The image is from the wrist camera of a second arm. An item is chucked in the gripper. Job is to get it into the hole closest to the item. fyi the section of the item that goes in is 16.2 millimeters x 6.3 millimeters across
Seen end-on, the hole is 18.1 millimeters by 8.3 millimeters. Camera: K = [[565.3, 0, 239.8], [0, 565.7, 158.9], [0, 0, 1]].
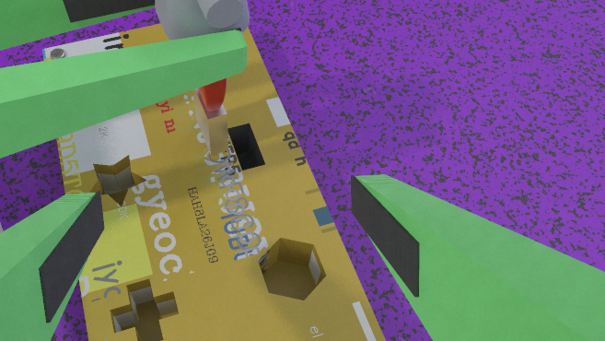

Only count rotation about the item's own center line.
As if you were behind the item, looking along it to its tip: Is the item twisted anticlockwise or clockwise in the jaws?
anticlockwise
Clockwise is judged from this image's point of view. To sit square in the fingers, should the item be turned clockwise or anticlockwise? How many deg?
clockwise, 3°
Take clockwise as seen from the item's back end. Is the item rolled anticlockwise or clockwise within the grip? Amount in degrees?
anticlockwise, 3°
